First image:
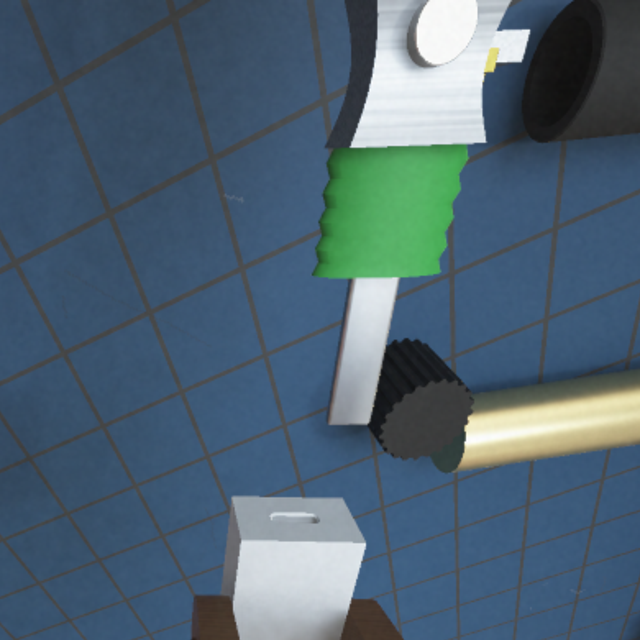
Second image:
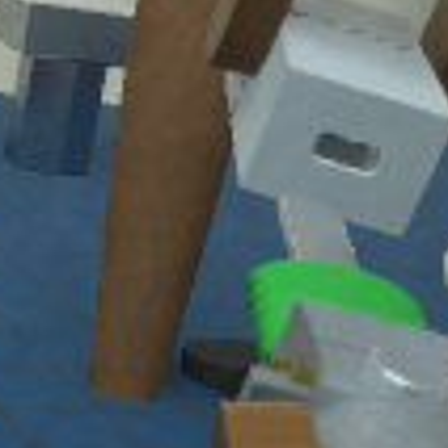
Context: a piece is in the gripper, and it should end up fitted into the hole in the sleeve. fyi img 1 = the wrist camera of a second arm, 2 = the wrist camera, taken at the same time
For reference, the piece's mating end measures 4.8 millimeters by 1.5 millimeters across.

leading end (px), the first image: (347, 422)
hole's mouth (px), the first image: (294, 518)
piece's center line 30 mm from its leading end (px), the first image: (411, 82)
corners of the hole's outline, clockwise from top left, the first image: (271, 513), (315, 514), (319, 522), (273, 522)
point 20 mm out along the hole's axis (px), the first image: (325, 352)
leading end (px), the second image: (307, 209)
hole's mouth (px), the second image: (346, 154)
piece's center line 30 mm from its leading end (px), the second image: (368, 415)
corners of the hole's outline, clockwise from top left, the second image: (320, 133), (383, 152), (372, 175), (310, 156)
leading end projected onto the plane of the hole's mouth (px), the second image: (294, 150)
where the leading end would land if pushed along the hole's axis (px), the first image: (326, 514)
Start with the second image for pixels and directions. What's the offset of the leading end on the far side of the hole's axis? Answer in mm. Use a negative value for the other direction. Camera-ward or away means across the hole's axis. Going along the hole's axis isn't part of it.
-1.6
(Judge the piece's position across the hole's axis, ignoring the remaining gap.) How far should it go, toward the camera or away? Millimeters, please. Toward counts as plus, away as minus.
-1.6 mm
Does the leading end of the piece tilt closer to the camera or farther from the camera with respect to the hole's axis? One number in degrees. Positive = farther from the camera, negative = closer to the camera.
-1
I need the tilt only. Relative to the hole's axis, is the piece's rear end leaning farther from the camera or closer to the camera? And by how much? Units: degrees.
farther, 1°
